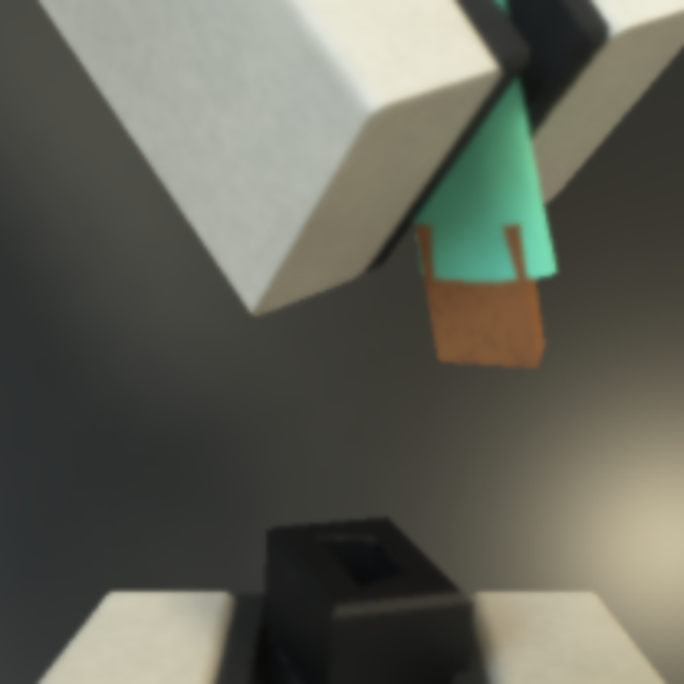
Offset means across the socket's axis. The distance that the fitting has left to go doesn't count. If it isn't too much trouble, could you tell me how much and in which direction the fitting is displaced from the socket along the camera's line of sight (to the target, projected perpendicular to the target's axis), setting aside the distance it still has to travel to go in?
11.0 mm away from the camera
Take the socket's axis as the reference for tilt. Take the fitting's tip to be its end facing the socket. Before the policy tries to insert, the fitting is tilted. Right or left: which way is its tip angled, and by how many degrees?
Right, 12 degrees
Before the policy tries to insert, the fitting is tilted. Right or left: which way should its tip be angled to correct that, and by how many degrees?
Left, 12 degrees
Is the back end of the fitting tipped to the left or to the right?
left
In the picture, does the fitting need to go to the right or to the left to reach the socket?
It needs to go to the left.
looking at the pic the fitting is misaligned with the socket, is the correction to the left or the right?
to the left
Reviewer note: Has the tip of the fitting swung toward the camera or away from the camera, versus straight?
The tip has swung 6° away from the camera.
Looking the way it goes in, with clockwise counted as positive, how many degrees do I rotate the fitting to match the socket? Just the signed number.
+36
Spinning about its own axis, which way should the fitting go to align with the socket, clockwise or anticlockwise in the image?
It should go clockwise.
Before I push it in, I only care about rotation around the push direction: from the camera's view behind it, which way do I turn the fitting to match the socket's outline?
Clockwise
